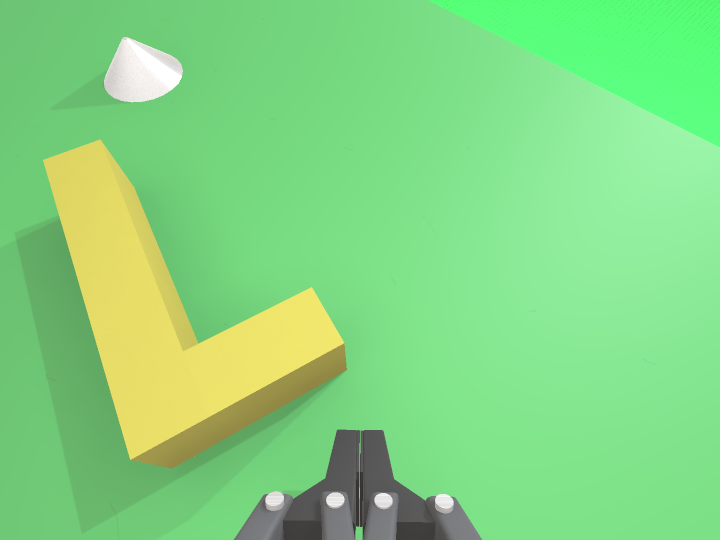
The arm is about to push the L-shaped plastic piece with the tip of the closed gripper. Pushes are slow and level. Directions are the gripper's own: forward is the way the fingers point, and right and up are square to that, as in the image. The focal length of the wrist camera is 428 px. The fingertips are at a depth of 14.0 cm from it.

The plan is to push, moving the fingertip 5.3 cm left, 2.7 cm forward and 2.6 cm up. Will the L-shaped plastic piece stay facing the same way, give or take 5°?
Yes.

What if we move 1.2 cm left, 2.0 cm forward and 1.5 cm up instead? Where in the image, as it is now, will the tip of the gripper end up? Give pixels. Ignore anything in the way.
[328, 381]
